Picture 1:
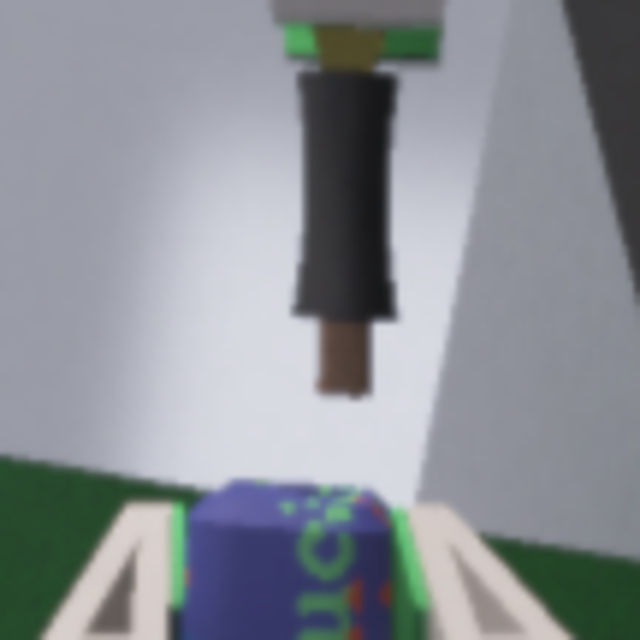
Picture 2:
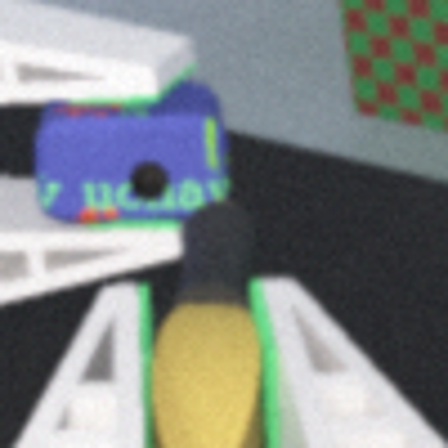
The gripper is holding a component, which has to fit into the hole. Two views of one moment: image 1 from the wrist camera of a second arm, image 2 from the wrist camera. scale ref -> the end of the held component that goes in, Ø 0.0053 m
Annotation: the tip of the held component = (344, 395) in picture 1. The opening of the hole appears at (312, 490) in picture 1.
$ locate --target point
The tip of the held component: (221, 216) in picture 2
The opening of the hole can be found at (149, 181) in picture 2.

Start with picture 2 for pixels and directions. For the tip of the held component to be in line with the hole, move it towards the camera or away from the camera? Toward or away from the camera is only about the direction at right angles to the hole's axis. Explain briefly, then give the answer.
Picture 2: leading end at (221, 216), hole at (149, 181)
Picture 1: leading end at (344, 395), hole at (312, 490)
Let g be the gap along the axis, d the offset away from picture 2's camera, and s the offset to the right in picture 2
s ≈ 10.0 mm
In picture 2 it looks 4.4 mm out along the axis: 0.39 g + 0.92 d - 0.06 s = 4.4
In picture 1 it looks 7.8 mm out along the axis: 1.0 g + 0.06 s = 7.8
Solving: g = 7.2 mm, d = 2.4 mm
=> Towards
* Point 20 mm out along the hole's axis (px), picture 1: (318, 237)
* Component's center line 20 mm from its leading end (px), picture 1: (346, 165)
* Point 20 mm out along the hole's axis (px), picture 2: (148, 246)
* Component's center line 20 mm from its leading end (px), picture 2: (215, 289)
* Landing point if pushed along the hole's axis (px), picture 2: (218, 194)
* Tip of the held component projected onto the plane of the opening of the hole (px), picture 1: (342, 484)
